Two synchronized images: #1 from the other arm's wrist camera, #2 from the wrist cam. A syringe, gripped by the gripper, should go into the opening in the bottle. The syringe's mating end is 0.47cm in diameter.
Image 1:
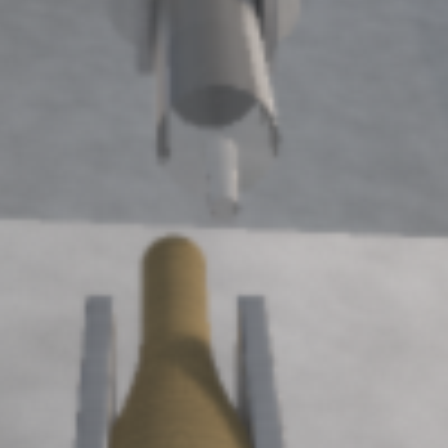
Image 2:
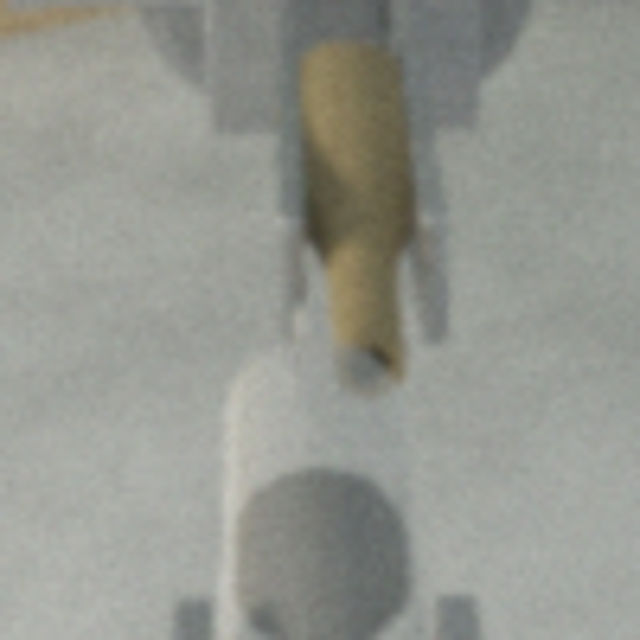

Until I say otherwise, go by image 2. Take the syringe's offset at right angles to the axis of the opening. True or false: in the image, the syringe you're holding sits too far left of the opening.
True
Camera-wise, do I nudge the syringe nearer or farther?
farther
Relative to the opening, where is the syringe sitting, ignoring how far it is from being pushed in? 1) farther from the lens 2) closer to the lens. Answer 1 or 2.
2
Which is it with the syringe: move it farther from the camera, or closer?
Move it farther from the camera, 7.7 mm.
